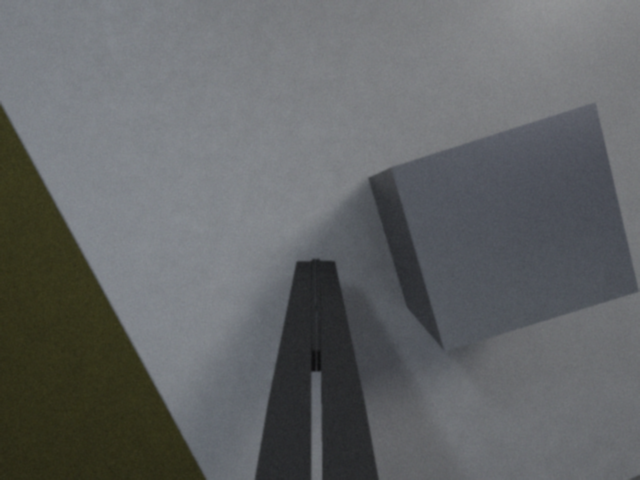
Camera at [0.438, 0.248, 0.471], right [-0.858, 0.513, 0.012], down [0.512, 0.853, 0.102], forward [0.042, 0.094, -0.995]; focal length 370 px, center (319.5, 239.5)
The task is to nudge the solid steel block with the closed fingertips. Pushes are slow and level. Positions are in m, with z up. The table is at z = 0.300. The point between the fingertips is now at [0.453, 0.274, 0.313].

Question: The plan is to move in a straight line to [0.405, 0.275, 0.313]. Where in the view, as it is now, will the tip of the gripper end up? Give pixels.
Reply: [413, 216]

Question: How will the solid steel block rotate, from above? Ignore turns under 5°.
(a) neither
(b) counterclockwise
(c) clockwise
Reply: c

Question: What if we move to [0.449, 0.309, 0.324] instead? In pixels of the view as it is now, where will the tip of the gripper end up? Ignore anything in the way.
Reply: [366, 343]

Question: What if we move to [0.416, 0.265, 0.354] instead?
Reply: [399, 211]
